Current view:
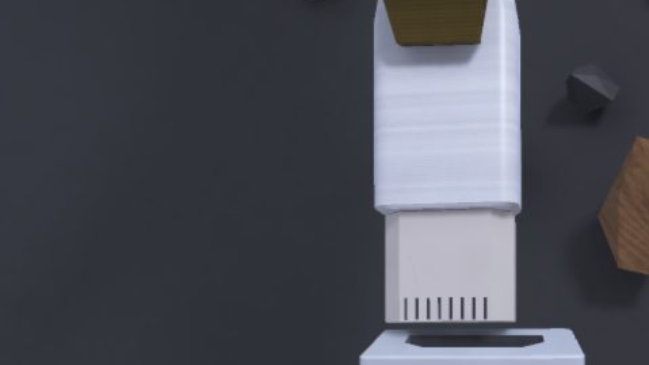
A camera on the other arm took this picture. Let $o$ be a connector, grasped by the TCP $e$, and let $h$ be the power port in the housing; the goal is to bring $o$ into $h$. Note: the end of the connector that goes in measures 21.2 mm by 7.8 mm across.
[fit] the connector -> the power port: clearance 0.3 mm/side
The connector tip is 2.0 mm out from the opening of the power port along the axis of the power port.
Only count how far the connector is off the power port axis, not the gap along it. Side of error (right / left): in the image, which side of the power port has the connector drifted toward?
Left
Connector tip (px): x=449, y=322
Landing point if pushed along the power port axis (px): x=450, y=334
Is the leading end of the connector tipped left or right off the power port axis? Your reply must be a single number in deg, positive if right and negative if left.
-0.8
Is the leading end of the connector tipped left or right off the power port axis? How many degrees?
Left, 0.8°
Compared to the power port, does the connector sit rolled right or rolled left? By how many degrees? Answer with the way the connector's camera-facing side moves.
Left, 4.9°
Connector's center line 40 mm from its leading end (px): x=448, y=79
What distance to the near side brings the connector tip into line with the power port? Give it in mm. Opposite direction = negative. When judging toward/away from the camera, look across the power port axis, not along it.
4.9
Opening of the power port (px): x=474, y=340
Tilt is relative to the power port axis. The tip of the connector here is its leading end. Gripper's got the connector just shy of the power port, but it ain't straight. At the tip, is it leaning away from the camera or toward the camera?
Toward
